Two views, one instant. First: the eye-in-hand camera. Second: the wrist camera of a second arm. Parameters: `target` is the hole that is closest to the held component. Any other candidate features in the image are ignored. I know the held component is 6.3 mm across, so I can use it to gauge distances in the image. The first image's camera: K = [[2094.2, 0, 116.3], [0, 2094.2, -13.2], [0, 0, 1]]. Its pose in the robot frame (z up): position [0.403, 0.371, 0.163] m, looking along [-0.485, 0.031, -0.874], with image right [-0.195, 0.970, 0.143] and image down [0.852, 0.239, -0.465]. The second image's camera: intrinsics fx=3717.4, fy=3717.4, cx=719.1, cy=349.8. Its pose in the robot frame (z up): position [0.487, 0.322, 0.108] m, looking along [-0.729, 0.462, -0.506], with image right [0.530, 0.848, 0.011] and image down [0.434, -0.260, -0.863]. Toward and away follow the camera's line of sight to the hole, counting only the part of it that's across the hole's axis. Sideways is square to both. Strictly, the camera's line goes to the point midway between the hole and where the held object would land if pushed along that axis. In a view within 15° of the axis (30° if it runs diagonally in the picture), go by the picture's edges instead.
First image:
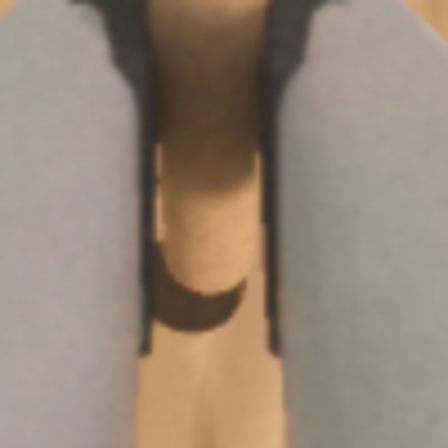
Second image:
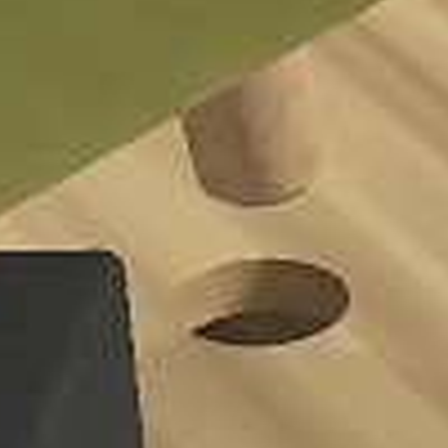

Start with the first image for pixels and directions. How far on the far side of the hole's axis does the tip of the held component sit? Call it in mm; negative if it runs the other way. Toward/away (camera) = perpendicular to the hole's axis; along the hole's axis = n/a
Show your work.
The first image: bottom at (209, 254), hole at (188, 277)
The second image: bottom at (266, 177), hole at (260, 301)
Let g be the gap along the axis, d the offset away from the first image's camera, and s the offset to the right in the first image
s ≈ 0.5 mm
In the first image it looks 2.1 mm out along the axis: 0.38 g + 0.92 d = 2.1
In the second image it looks 5.8 mm out along the axis: 0.87 g + 0.49 d + 0.08 s = 5.8
Solving: g = 7.0 mm, d = -0.6 mm
Answer: -0.6

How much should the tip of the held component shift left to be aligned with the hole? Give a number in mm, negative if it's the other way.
0.5

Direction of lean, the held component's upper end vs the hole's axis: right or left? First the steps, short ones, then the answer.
Bottom at (209, 254)
30 mm back along its center line: (207, 62)
If it were straight, that would be at (303, 69)
The difference has a component of 88.4 px left
At about 17.41 px/mm, that's 88.4 / 17.41 = 5.1 mm
Its upper end leans asin(5.1 / 30) = 10° that way, so its bottom points right
Answer: left
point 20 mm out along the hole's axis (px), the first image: (242, 171)
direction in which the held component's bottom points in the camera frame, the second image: [0.13, 0.79, 0.60]
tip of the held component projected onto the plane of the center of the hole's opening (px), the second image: (273, 305)
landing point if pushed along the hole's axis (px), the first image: (192, 287)

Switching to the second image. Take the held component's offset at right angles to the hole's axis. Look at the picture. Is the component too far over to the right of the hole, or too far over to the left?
right
